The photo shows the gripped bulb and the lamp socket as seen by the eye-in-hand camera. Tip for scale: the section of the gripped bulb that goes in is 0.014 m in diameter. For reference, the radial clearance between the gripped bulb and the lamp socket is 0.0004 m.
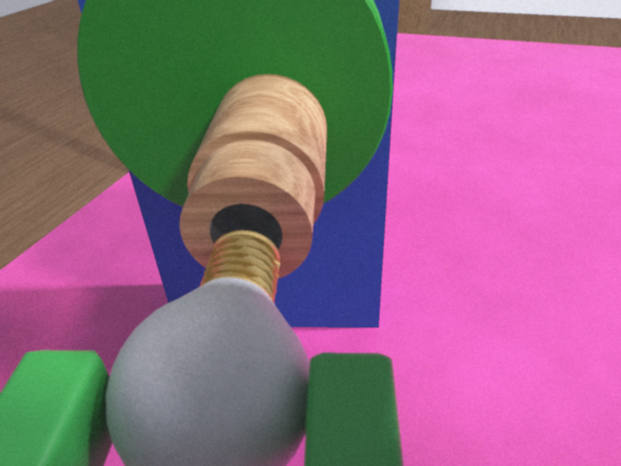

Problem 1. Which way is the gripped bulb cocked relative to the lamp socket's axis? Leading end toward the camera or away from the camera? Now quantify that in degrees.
0.5° toward
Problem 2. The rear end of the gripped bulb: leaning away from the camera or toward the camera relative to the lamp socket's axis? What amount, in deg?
0.5° away
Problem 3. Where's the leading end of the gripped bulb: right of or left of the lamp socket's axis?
right
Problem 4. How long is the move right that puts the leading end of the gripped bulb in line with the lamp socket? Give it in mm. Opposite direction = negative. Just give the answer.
-1.1
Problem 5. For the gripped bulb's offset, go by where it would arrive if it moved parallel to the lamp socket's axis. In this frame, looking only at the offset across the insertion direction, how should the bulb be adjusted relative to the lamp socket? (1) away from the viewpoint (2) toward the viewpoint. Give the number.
2
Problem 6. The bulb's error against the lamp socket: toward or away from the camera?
Away
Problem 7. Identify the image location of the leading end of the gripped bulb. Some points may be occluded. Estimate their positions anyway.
(246, 255)
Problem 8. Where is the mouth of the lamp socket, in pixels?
(246, 234)
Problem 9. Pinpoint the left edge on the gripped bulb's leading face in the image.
(213, 248)
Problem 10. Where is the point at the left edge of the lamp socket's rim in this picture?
(209, 225)
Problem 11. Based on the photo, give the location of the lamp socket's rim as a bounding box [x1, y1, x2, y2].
[209, 203, 282, 261]
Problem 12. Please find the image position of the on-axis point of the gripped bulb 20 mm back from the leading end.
(228, 332)
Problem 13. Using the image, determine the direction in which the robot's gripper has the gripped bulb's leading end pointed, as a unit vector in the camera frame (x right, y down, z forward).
[0.05, -0.61, 0.79]
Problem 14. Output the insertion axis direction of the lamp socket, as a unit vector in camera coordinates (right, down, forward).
[0.04, -0.61, 0.79]
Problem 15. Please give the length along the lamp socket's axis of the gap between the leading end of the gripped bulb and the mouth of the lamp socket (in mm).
2.8
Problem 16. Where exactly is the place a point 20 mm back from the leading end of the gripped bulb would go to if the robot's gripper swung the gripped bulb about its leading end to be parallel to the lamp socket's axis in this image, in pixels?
(229, 332)
